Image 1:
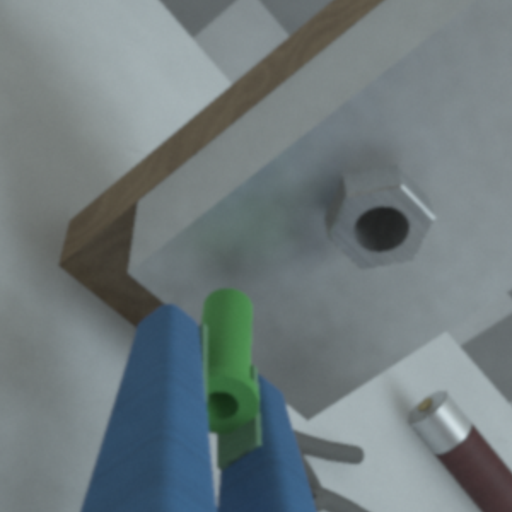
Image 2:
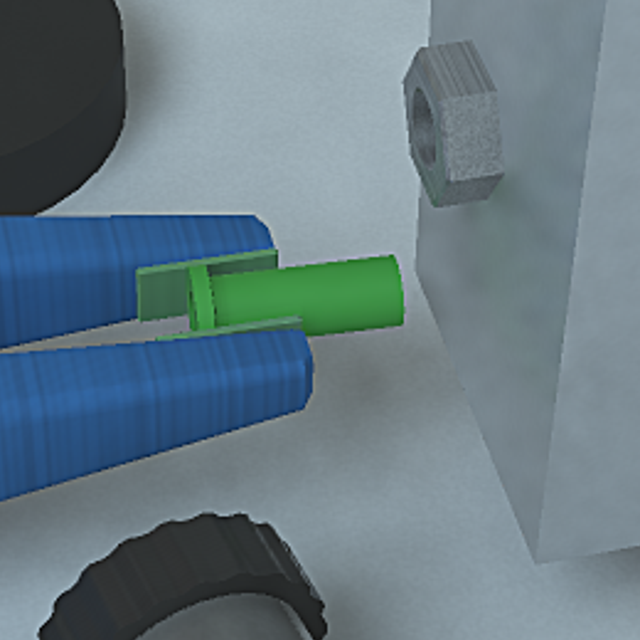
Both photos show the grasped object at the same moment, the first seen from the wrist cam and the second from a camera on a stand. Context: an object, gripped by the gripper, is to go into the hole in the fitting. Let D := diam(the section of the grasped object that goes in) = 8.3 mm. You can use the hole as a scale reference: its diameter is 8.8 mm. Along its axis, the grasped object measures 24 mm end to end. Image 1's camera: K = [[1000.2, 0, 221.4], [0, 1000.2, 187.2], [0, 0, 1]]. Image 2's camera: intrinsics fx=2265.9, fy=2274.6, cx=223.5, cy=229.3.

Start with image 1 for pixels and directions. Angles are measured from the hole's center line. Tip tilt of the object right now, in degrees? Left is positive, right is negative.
-2.2°
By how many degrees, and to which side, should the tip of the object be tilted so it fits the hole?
2.2° to the left
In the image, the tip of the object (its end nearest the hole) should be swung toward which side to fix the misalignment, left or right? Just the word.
left
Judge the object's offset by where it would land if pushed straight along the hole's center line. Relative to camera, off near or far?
Far
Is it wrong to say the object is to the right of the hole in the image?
Yes
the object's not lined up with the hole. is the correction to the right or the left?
to the right
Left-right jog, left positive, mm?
-26.1 mm
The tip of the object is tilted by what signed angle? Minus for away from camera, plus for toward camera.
-2.9°
